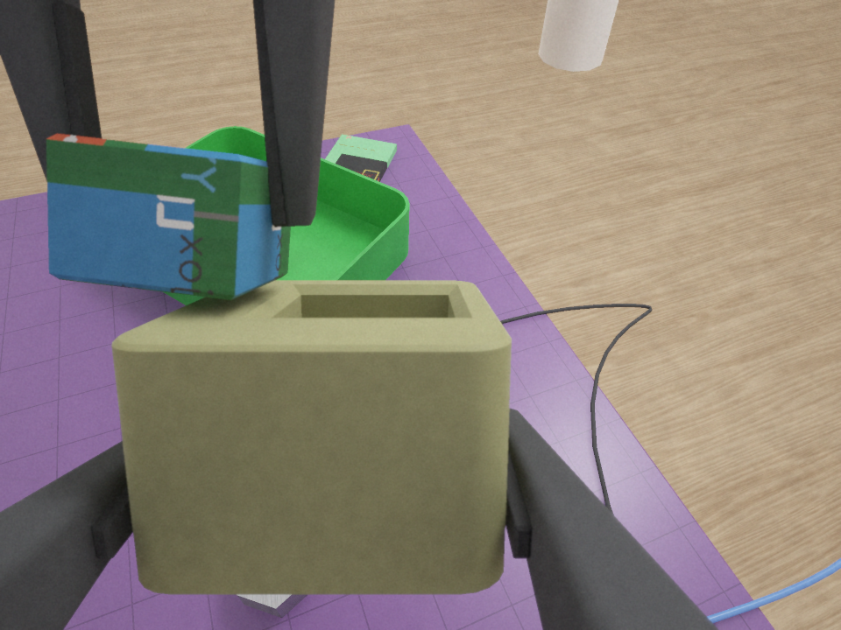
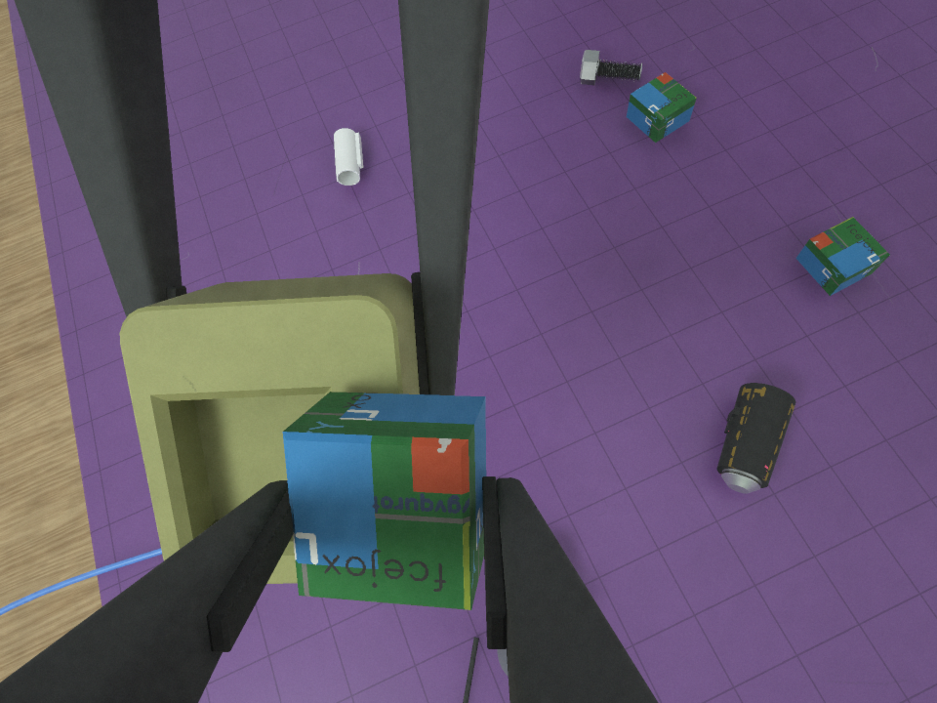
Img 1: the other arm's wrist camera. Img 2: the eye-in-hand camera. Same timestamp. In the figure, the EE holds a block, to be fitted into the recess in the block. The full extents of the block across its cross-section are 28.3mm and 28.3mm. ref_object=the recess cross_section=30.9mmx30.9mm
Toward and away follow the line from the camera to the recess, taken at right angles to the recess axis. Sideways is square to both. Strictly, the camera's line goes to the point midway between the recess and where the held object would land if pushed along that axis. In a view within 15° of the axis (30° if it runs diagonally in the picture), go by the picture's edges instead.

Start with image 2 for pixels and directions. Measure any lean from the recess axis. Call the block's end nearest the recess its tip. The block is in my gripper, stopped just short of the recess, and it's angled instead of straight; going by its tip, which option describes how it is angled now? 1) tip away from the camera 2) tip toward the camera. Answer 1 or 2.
2
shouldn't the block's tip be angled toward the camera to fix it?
no
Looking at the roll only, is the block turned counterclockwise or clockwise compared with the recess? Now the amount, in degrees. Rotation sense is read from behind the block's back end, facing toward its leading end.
2 deg clockwise
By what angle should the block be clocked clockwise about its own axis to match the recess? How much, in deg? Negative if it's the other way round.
-2
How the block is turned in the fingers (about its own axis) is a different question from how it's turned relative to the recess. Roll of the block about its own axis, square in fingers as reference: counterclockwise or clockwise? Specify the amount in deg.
0 deg
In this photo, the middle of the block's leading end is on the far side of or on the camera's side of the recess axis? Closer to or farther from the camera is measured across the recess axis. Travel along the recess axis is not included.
camera's side
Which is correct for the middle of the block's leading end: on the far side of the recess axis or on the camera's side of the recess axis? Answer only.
camera's side
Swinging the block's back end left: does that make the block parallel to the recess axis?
no
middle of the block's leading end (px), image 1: (185, 278)
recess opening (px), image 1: (367, 298)
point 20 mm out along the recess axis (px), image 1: (365, 184)
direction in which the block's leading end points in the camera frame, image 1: [-0.11, 0.97, 0.20]
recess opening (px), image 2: (253, 476)
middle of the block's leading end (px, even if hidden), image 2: (410, 465)
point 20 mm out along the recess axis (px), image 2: (207, 529)
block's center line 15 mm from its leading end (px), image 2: (388, 505)
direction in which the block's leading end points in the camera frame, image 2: [0.15, -0.25, 0.96]
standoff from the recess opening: 4.0 mm
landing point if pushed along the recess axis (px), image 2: (413, 456)
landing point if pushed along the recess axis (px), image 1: (186, 300)
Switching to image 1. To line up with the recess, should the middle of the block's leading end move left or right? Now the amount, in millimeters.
31.3 mm right
